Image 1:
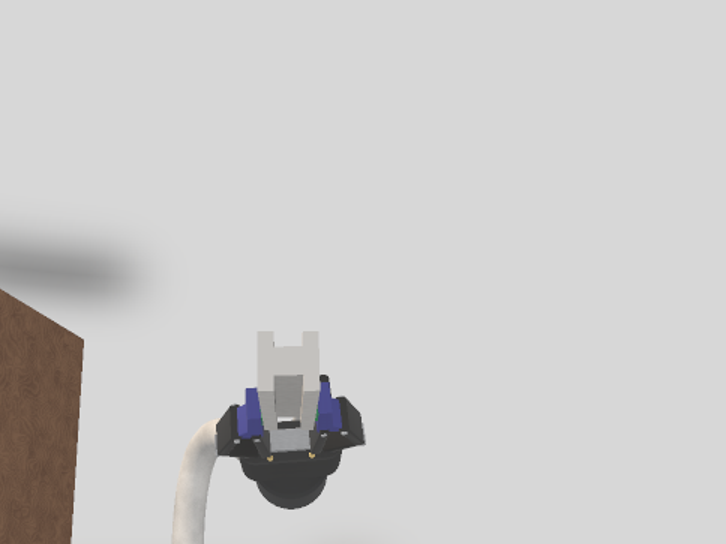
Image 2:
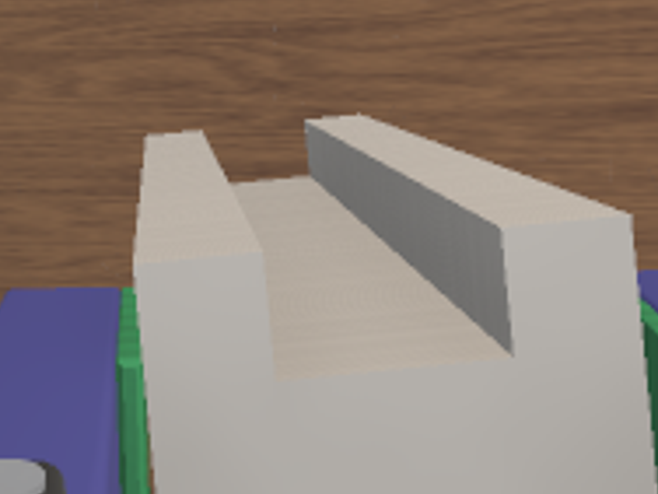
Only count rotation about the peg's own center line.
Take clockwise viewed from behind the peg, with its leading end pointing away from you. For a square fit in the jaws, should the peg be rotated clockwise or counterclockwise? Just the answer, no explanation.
Clockwise
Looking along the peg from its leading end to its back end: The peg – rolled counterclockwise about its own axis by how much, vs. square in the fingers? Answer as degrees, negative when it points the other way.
-4.0
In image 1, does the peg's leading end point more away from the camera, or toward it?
Toward
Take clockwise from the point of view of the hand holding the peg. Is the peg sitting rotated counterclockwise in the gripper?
Yes
